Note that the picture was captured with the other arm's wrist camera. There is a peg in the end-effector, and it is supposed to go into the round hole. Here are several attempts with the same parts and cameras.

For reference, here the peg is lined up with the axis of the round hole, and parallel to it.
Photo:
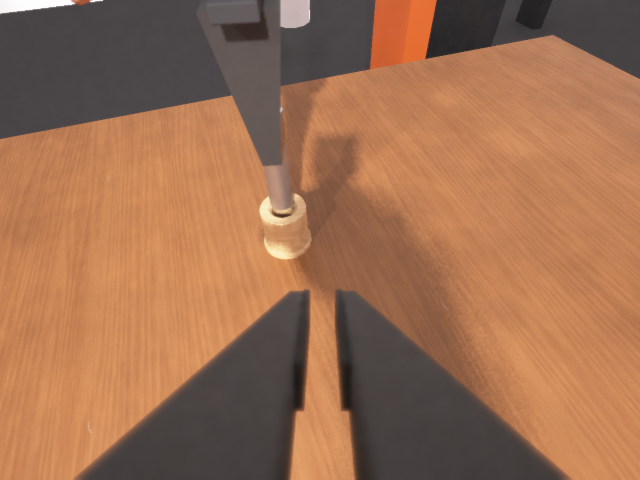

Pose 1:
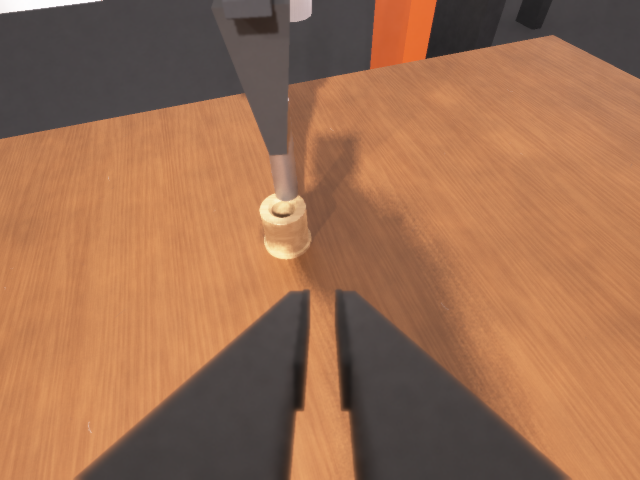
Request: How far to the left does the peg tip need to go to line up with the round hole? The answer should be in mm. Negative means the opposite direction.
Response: 4
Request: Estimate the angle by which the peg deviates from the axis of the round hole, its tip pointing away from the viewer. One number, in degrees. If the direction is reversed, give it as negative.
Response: -2.5
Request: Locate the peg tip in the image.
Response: (287,195)
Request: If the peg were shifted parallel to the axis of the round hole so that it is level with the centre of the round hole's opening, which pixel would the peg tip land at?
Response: (287,197)
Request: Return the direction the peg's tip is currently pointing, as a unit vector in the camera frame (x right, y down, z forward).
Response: [0.03, 0.67, 0.74]
